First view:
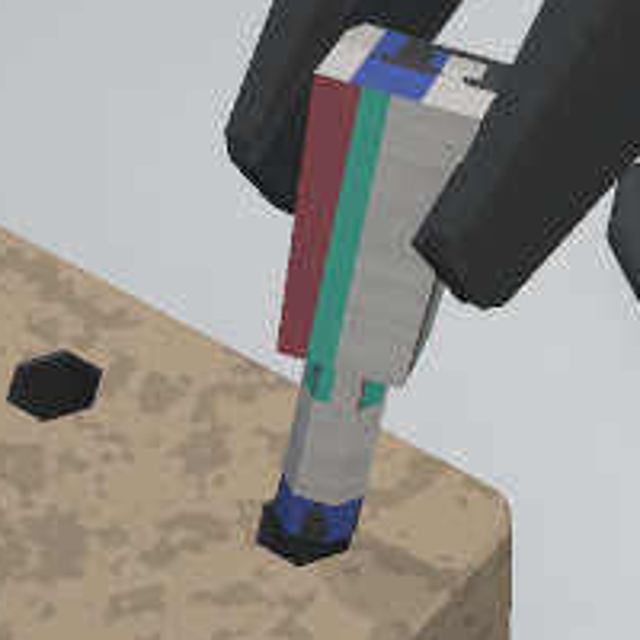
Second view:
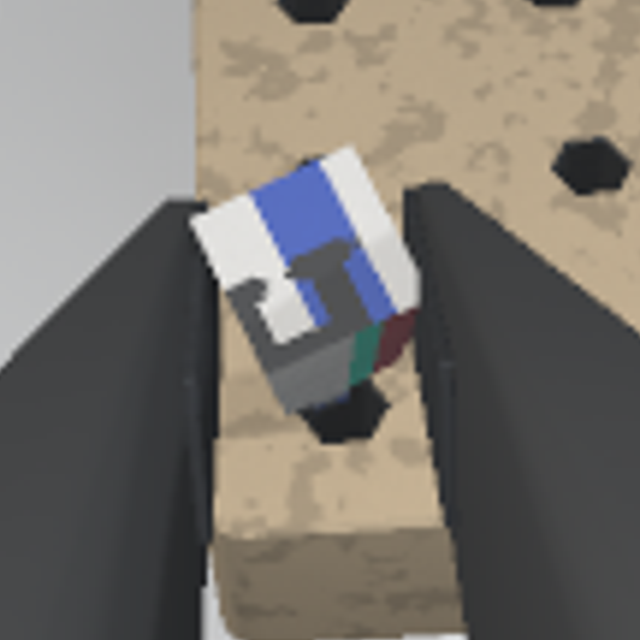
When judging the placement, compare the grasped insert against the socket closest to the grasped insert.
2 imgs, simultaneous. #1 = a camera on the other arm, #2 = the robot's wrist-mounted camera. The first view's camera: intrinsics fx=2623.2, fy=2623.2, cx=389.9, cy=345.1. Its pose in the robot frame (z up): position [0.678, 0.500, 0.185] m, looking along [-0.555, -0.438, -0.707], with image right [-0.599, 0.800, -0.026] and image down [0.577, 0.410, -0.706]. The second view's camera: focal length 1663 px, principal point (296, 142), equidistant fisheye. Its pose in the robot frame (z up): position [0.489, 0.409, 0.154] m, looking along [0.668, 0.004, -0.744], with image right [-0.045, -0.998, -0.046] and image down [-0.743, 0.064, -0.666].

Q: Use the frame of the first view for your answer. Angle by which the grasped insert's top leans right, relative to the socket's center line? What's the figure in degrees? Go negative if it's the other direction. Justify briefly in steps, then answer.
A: Bottom at (314, 521)
30 mm back along its center line: (389, 185)
If it were straight, that would be at (294, 246)
The difference has a component of 101.4 px right
At about 13.66 px/mm, that's 101.4 / 13.66 = 7.4 mm
Its top leans asin(7.4 / 30) = 14° that way, so its bottom points left
So: 14

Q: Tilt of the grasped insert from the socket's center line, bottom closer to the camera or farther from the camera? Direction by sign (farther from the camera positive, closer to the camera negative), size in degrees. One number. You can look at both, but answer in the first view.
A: -17

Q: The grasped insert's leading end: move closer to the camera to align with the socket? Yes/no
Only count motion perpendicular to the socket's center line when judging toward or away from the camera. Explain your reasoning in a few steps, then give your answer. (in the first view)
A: The first view: bottom at (314, 521), socket at (306, 526)
The second view: bottom at (319, 378), socket at (343, 407)
Let g be the gap along the axis, d the offset away from the first view's camera, and s the offset to the right in the first view
s ≈ 0.7 mm
In the first view it looks 0.3 mm out along the axis: 0.66 g + 0.75 d = 0.3
In the second view it looks 2.8 mm out along the axis: 0.54 g - 0.62 d - 0.57 s = 2.8
Solving: g = 3.2 mm, d = -2.4 mm
So: no

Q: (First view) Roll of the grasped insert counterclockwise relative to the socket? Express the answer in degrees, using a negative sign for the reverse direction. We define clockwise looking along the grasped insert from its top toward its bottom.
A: 22
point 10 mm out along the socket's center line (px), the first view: (299, 442)
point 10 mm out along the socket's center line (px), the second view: (340, 346)
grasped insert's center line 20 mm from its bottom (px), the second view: (314, 325)
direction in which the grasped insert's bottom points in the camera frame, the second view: [0.03, 0.34, 0.94]
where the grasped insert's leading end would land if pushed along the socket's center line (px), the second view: (320, 396)
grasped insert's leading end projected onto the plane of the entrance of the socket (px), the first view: (315, 547)

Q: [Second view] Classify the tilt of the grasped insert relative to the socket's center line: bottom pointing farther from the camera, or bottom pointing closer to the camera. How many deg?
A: 22° farther

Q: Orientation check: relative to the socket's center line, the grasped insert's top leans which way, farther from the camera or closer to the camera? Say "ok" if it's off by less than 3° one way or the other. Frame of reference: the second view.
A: closer
